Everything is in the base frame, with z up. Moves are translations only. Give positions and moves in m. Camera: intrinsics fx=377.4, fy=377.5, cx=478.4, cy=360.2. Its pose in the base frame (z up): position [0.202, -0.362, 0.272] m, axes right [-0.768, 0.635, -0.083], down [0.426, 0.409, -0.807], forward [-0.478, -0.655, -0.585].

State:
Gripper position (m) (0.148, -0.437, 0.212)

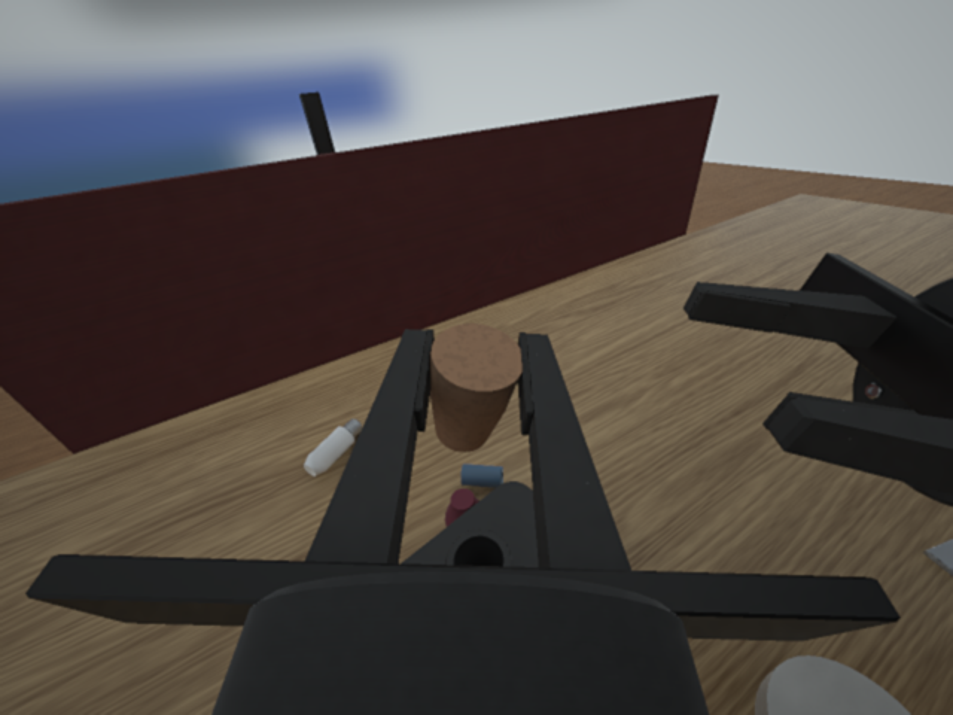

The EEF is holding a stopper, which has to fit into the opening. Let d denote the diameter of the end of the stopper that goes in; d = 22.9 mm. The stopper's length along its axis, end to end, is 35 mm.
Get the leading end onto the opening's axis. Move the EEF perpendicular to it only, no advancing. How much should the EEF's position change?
(0.002, -0.001, 0.000)
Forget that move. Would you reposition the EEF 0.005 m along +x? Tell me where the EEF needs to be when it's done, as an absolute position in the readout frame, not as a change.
(0.153, -0.437, 0.212)
